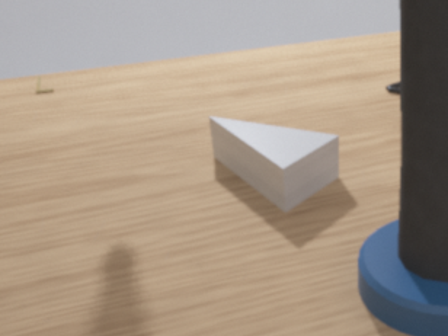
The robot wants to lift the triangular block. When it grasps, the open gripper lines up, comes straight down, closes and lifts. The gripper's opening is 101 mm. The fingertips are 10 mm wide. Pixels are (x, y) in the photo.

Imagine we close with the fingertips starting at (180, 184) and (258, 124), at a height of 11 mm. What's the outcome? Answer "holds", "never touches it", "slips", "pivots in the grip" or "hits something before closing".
holds
